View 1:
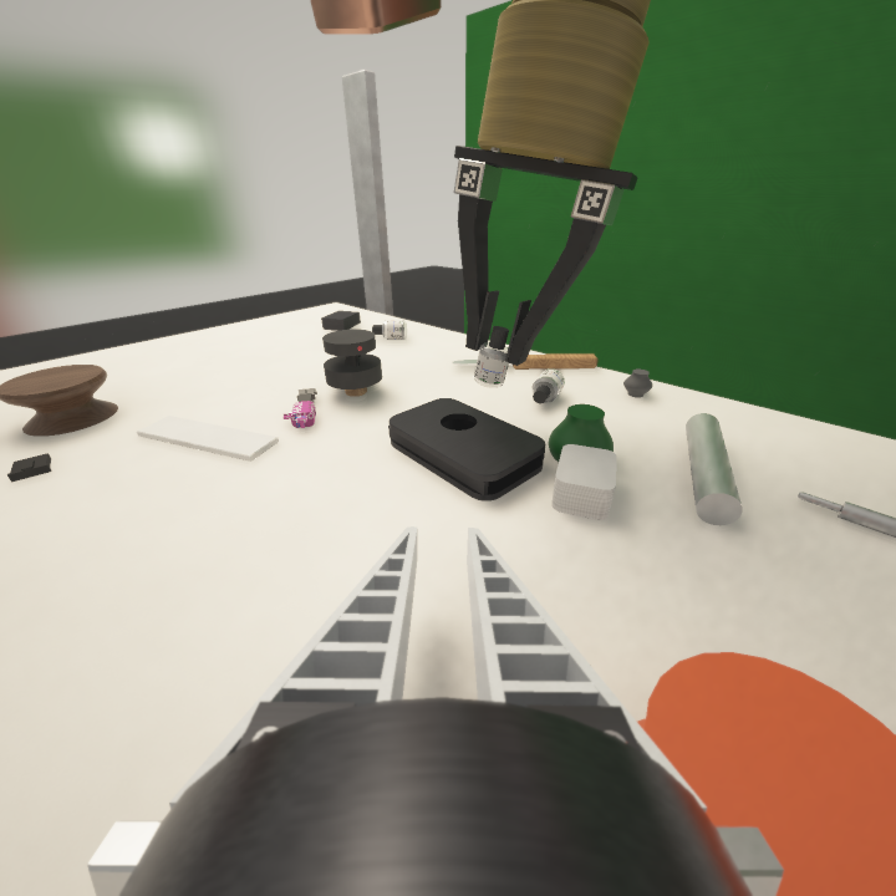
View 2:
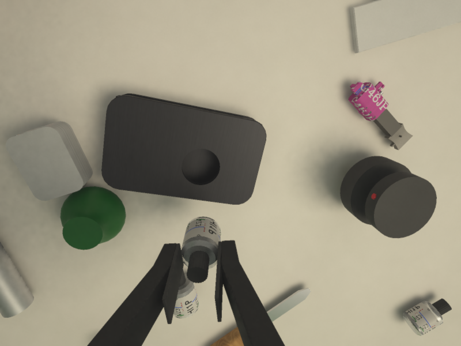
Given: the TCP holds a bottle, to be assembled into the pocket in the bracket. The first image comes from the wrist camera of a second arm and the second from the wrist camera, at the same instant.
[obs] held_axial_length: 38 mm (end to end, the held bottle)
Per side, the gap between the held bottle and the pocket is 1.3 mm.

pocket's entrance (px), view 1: [458, 421]
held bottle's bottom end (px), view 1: [488, 383]
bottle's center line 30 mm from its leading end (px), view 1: [498, 340]
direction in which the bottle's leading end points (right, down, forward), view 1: [-0.17, 0.84, 0.51]
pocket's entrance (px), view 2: [201, 167]
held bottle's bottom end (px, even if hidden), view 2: [203, 229]
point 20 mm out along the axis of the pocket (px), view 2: [202, 178]
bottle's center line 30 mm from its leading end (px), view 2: [198, 264]
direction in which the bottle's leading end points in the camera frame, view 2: [0.01, -0.43, 0.90]
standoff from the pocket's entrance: 14.8 mm
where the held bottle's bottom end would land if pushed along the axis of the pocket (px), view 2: [202, 217]
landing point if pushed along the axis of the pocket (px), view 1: [487, 402]
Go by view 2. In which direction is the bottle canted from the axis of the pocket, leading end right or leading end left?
right
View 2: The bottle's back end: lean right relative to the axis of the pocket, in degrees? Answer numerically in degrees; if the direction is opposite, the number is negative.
-9
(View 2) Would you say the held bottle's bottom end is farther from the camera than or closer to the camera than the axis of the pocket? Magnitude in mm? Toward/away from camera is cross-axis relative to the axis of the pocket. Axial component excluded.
farther, 34.7 mm
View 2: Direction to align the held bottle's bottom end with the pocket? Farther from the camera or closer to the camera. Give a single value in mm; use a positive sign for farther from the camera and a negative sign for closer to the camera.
-34.7
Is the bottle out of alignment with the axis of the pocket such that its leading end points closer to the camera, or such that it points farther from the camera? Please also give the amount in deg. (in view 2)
closer, 5 deg
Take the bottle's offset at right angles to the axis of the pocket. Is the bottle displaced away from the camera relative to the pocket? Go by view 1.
Yes
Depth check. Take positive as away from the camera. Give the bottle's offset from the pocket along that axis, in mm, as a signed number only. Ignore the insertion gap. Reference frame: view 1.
+29.3
